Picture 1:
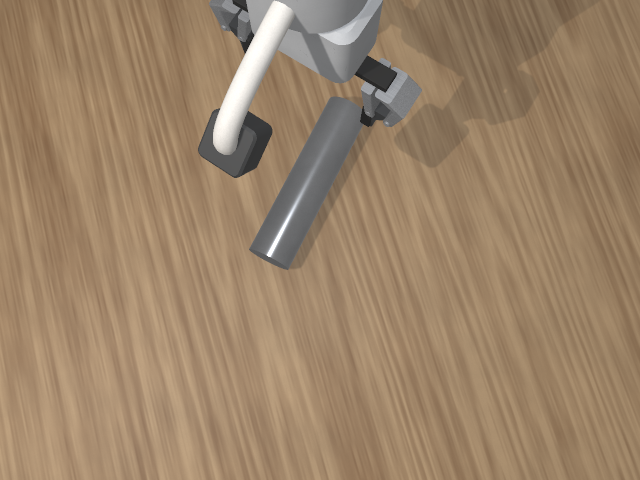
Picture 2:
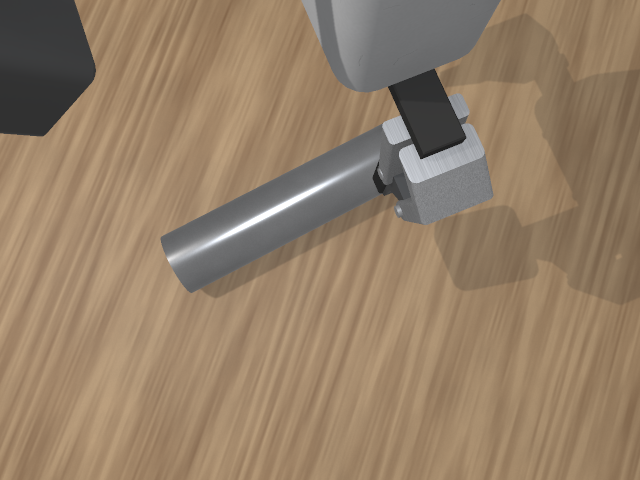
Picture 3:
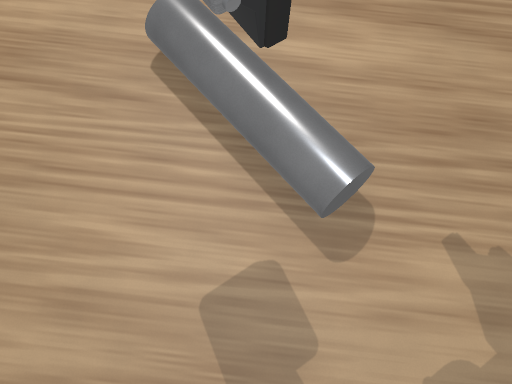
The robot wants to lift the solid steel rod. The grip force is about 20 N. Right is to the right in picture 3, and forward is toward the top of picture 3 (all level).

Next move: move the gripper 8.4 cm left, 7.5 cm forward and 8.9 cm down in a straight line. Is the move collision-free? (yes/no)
yes
